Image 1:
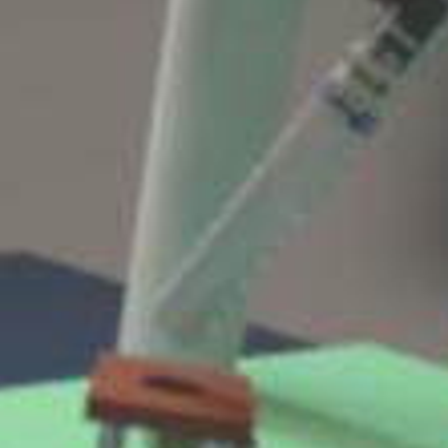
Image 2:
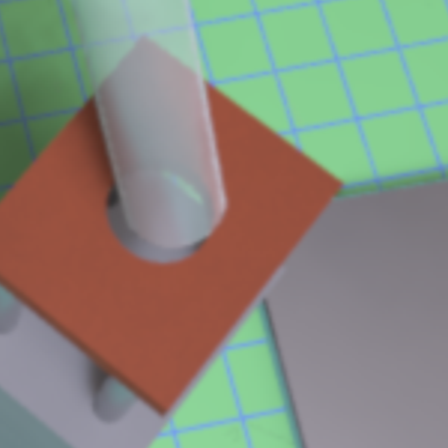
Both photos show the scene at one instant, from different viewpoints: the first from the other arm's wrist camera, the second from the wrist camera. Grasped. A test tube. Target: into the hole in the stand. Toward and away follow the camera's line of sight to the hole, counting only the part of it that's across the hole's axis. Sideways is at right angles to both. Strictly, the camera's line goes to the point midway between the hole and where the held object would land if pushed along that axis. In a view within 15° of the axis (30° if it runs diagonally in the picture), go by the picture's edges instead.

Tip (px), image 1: [171, 330]
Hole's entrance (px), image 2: [160, 209]
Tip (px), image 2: [175, 211]
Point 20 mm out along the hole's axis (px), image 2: [189, 159]
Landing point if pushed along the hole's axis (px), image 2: [161, 234]
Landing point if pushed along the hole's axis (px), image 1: [163, 380]
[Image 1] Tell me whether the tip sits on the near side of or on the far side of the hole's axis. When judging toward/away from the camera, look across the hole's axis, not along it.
Far side
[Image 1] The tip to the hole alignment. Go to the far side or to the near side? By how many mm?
2 mm to the near side
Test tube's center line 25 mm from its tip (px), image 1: [252, 227]
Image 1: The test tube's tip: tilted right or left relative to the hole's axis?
Left
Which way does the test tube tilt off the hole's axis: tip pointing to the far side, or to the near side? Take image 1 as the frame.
Far side
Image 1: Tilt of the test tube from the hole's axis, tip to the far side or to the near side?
Far side
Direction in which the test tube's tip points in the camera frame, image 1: [-0.60, 0.67, 0.44]
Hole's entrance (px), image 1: [173, 385]
